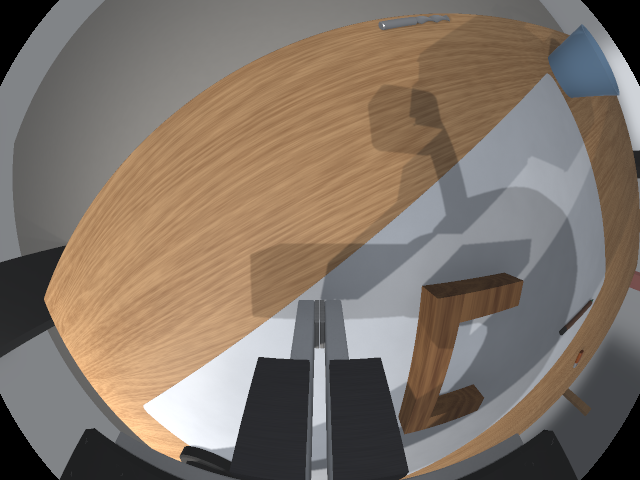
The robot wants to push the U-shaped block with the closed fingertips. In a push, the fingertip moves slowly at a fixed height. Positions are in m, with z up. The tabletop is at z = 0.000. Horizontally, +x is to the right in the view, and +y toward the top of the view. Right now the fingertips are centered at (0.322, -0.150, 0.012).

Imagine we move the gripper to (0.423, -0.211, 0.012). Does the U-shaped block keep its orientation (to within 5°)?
Yes

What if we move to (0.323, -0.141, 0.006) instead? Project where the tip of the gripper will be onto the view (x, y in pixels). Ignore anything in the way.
(322, 293)

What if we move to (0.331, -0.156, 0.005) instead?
(335, 316)

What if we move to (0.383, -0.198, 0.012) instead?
(409, 368)
